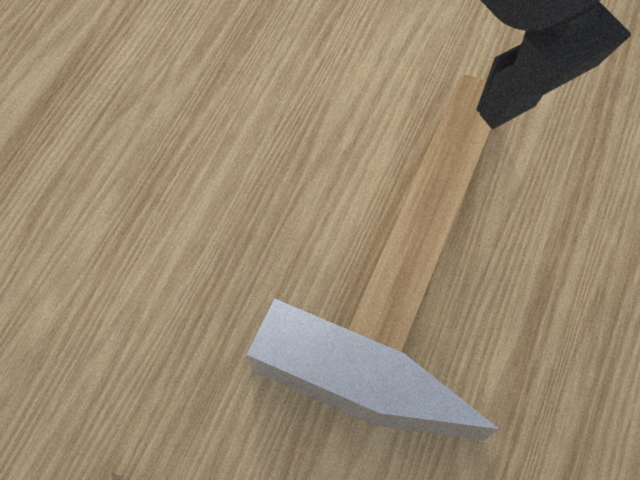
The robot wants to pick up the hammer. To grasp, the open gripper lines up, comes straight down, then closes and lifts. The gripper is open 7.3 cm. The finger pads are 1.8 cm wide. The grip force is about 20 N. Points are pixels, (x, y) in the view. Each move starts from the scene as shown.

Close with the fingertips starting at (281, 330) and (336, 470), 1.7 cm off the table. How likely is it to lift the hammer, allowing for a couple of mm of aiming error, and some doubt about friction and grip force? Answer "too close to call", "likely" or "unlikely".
unlikely

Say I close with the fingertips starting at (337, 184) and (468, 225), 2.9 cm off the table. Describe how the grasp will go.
The fingers miss it, and close on air.
